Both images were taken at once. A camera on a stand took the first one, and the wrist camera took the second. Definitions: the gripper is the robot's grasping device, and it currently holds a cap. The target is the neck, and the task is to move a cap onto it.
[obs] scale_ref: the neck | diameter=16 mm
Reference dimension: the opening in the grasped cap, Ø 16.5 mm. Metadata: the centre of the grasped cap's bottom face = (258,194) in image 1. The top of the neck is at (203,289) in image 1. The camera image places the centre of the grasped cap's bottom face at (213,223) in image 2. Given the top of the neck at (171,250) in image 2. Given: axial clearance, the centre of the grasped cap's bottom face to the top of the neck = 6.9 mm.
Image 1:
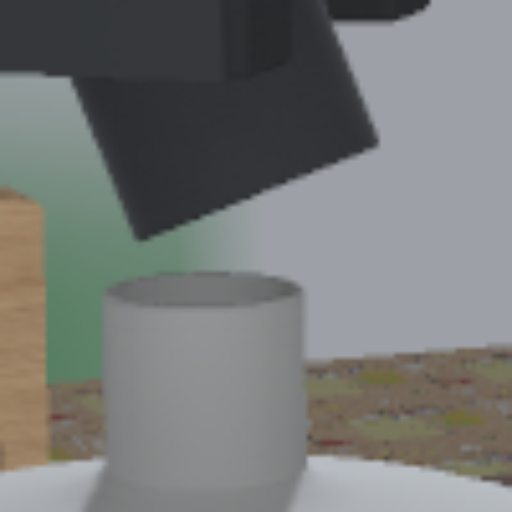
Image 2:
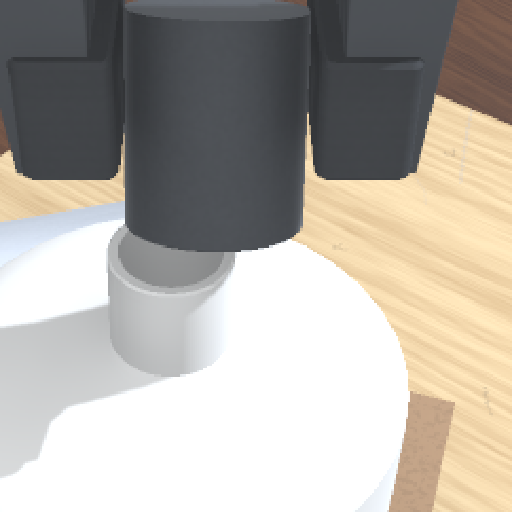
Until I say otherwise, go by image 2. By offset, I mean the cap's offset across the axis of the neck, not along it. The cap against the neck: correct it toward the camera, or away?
away

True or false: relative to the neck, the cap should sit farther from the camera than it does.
True

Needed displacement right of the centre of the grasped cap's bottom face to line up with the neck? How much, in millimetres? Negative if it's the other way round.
-5.0

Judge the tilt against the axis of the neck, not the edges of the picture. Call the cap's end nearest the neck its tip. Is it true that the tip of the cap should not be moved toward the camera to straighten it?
Yes
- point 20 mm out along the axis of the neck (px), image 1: (198,36)
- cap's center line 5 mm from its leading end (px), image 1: (235,136)
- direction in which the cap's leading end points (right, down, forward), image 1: [0.37, 0.93, 0.00]
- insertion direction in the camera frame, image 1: [0.02, 0.99, 0.16]
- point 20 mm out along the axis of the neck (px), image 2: (171,118)
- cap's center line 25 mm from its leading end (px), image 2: (217,11)
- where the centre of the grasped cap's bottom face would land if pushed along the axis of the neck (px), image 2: (212,266)
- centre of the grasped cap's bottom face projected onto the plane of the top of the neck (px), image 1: (260,280)
